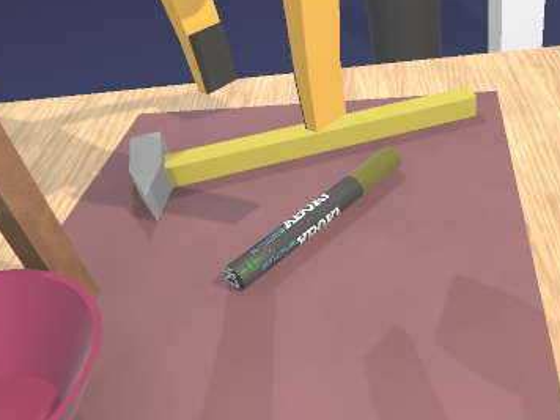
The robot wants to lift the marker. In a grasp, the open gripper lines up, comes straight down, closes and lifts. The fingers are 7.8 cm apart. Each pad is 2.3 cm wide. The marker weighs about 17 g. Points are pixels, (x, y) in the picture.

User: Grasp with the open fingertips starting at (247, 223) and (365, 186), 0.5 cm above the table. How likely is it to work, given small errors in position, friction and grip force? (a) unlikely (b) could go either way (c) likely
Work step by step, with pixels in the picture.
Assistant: Way in: a finger hits the marker at (361, 169).
Answer: a
